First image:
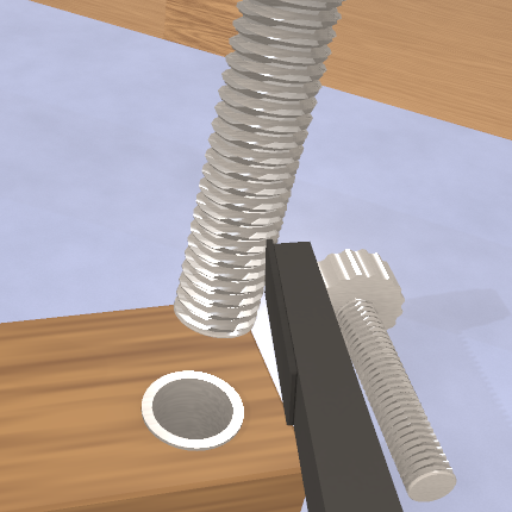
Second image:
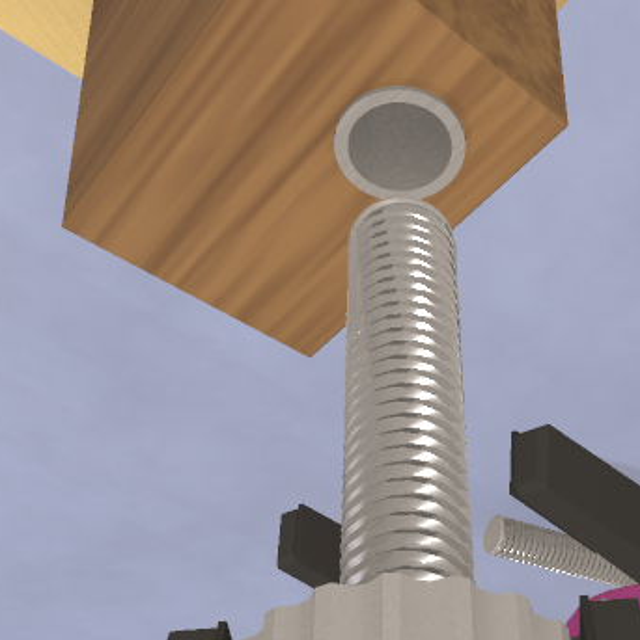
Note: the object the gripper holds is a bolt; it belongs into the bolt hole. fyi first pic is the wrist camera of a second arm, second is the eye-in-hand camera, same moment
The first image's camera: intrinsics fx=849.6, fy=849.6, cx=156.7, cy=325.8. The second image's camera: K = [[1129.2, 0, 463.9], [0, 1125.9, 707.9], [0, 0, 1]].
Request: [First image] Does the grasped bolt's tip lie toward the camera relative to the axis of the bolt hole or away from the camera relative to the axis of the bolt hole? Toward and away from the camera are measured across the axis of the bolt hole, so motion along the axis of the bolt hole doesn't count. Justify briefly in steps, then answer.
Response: The first image: tip at (213, 315), bolt hole at (192, 407)
The second image: tip at (402, 242), bolt hole at (399, 148)
Let g be the gap along the axis, d the offset away from the first image's camera, and s the offset to the right in the first image
s ≈ 2.1 mm
In the first image it looks 21.9 mm out along the axis: 0.67 g + 0.74 d - 0.01 s = 21.9
In the second image it looks 15.6 mm out along the axis: 0.65 g - 0.66 d - 0.38 s = 15.6
Solving: g = 28.8 mm, d = 3.5 mm
=> Away
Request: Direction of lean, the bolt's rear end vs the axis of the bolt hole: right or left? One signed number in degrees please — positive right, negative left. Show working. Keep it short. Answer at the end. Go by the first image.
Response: Tip at (213, 315)
50 mm back along its center line: (264, 110)
If it were straight, that would be at (240, 124)
The difference has a component of 22.5 px right
At about 5.09 px/mm, that's 22.5 / 5.09 = 4.4 mm
Its rear end leans asin(4.4 / 50) = 5° that way, so its tip points left
=> 5
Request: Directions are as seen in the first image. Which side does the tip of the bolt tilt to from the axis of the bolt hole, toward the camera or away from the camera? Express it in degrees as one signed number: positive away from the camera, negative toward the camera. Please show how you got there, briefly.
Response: Tip at (213, 315)
50 mm back along its center line: (264, 110)
If it were straight, that would be at (240, 124)
The difference has a component of 20.2 px away from the camera
At about 2.5 px/mm, that's 20.2 / 2.5 = 8.1 mm
Its rear end leans asin(8.1 / 50) = 9° that way, so its tip points toward the camera
=> -9
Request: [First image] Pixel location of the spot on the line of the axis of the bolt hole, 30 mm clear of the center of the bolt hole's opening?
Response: (203, 320)
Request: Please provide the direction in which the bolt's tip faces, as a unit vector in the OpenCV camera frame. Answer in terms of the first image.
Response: [-0.17, 0.82, 0.55]
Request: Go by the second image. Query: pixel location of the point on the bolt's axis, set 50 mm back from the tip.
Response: (405, 428)
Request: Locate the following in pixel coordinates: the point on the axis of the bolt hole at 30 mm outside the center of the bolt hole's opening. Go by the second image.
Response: (402, 263)
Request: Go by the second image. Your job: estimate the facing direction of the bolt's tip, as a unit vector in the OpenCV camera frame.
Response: [-0.04, -0.83, 0.56]
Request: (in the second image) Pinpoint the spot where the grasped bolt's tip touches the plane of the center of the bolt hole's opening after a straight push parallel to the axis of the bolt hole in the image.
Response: (400, 131)
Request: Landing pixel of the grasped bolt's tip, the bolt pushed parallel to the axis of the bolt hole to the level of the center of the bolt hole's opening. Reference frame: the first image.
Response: (202, 399)
